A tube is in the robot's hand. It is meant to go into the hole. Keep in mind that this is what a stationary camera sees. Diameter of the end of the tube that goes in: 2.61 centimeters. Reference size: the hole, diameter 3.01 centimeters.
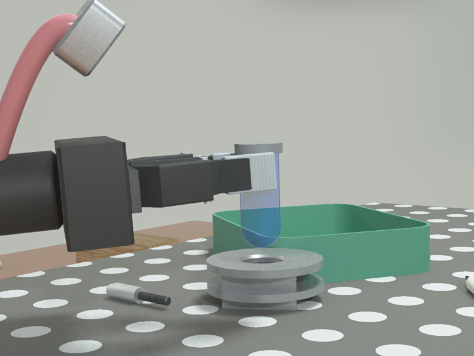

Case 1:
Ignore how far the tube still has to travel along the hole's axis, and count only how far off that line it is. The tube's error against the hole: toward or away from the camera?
Toward

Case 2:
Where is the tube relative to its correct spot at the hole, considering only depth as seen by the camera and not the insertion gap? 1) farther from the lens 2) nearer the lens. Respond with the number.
2

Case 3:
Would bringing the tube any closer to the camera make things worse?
Yes
